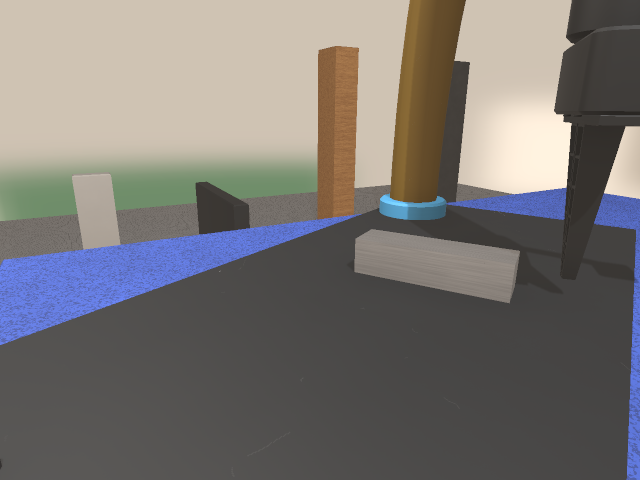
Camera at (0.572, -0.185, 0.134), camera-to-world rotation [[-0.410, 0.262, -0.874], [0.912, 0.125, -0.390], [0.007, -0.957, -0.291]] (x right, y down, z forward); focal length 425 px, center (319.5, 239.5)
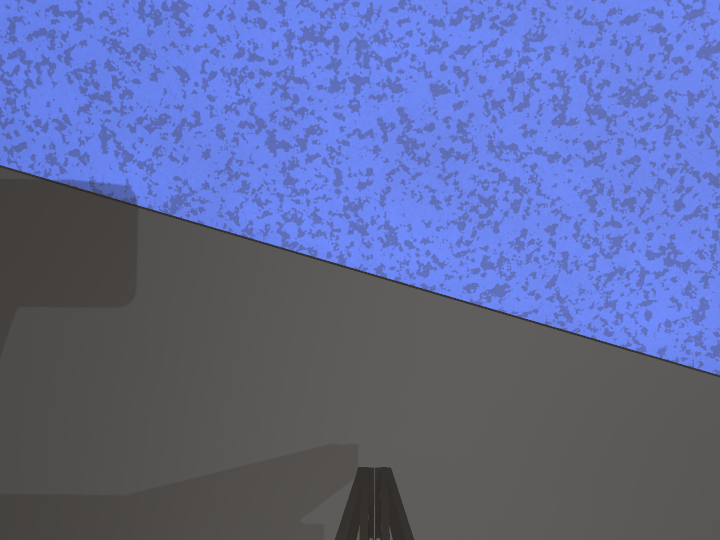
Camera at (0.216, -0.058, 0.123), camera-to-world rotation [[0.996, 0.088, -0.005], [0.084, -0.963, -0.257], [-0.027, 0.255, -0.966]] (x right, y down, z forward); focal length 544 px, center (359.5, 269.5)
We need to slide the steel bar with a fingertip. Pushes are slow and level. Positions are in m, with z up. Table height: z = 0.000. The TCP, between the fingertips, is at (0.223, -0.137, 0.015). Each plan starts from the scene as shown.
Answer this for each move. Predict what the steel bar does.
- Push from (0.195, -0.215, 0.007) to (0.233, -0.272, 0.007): It slides, and turns counterclockwise by about 25° (seen from above).
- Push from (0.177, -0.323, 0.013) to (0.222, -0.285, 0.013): It slides, and turns counterclockwise by about 10° (seen from above).
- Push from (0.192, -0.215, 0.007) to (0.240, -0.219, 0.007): It slides, and turns clockwise by about 30° (seen from above).
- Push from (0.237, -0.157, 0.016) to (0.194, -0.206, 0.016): It slides, and turns counterclockwise by about 30° (seen from above).
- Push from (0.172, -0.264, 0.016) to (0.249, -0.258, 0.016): It slides, and turns counterclockwise by about 35° (seen from above).
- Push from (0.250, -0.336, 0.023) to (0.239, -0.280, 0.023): It slides along with almost no turn.
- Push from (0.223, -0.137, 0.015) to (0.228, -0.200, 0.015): It slides along with almost no turn.
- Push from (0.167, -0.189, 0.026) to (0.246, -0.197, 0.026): It slides, and turns clockwise by about 25° (seen from above).
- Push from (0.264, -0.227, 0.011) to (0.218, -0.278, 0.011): It slides, and turns clockwise by about 25° (seen from above).
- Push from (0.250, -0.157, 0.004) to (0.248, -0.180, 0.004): It slides along with almost no turn.
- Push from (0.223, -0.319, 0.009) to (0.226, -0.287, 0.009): It slides along with almost no turn.
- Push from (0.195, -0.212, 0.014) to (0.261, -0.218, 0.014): It slides, and turns clockwise by about 45° (seen from above).
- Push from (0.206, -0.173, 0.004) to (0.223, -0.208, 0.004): It slides, and turns clockwise by about 15° (seen from above).
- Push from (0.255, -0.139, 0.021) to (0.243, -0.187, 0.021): It slides along with almost no turn.
